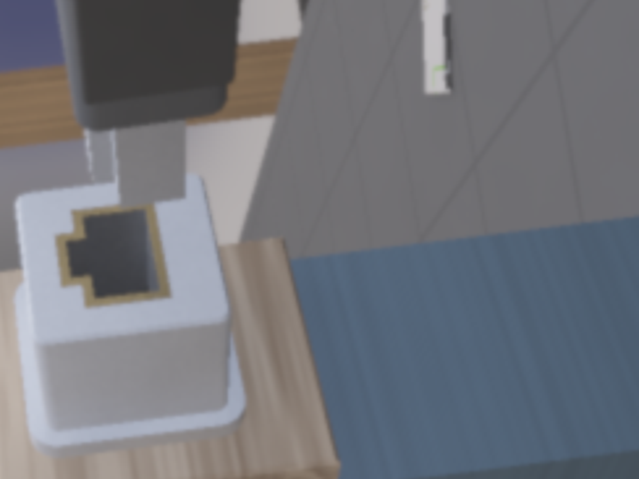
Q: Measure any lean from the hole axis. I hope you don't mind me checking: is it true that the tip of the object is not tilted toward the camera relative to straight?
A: Yes

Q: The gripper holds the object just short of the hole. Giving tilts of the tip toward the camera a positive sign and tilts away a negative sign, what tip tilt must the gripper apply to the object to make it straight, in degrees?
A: +9°

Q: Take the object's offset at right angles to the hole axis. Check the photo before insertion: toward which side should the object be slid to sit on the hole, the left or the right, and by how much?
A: The left, 3 mm
